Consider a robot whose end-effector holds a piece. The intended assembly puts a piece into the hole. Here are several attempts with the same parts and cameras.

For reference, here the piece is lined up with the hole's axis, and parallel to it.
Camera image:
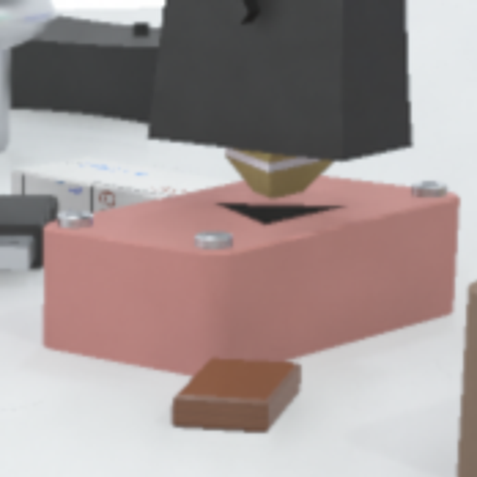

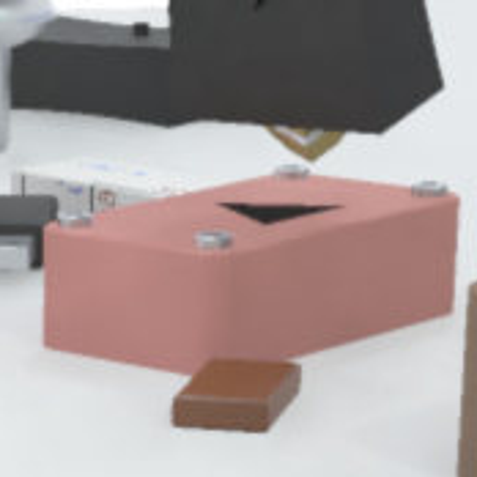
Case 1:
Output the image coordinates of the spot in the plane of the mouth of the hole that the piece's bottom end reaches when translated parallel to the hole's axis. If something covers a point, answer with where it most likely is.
(310, 213)
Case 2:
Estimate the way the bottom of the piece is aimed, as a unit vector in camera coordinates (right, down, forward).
[0.24, 0.85, 0.48]

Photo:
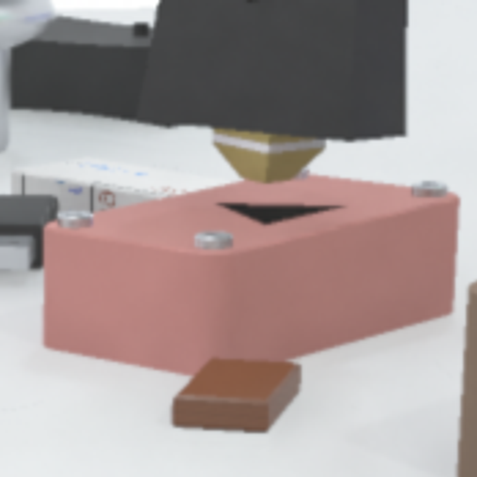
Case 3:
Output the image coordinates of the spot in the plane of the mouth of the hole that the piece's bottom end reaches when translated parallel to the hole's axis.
(263, 215)
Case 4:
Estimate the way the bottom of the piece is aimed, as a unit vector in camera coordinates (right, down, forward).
[-0.03, 0.96, 0.27]

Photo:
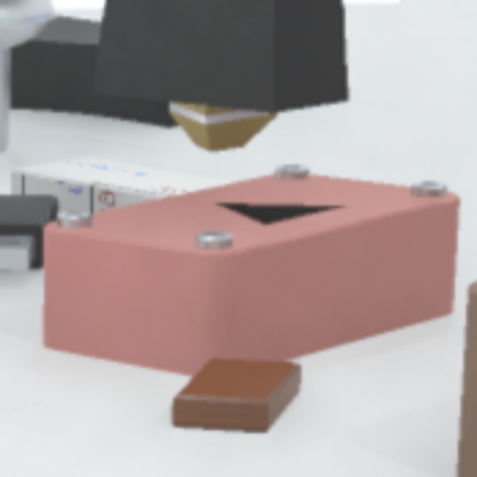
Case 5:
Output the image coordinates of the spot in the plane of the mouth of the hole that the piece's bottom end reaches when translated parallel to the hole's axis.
(215, 202)
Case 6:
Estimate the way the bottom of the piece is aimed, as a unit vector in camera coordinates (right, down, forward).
[0.03, 0.95, 0.31]

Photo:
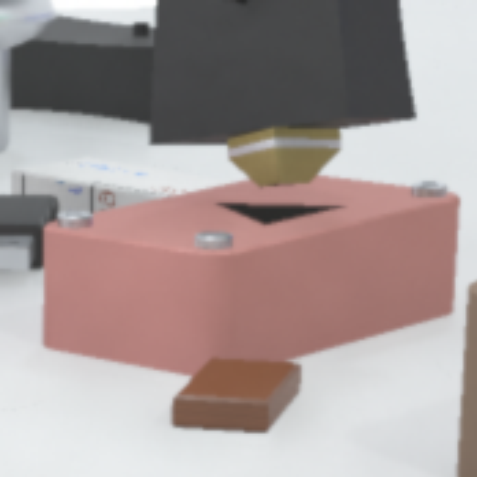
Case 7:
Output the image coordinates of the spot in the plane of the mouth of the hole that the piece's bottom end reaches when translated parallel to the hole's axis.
(281, 213)
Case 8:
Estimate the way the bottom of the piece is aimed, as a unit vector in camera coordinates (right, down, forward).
[0.07, 0.99, 0.09]

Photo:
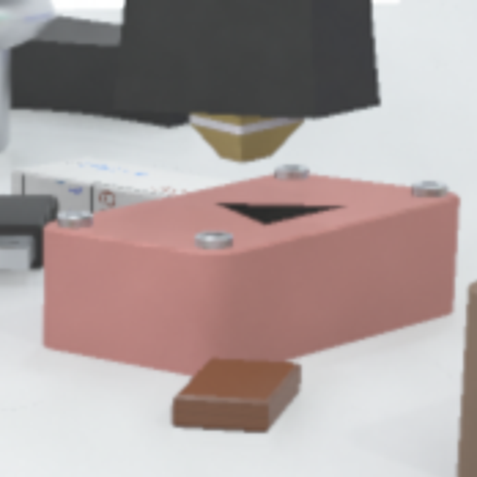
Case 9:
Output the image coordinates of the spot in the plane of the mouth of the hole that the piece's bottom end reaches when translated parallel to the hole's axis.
(242, 211)
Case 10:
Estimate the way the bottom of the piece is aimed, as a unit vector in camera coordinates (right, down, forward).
[0.05, 0.95, 0.30]

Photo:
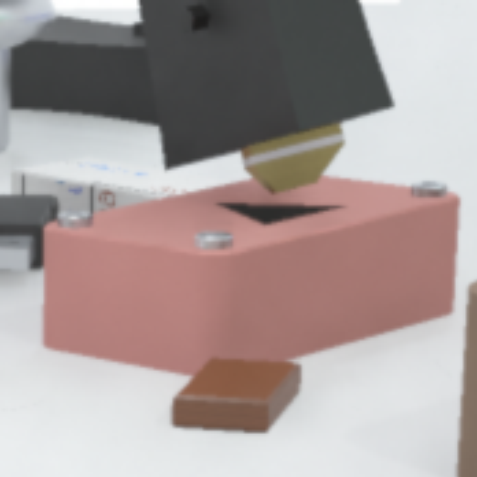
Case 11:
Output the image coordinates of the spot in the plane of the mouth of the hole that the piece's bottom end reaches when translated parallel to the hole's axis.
(287, 208)
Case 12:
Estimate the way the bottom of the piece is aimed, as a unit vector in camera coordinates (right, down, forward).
[0.25, 0.96, 0.10]
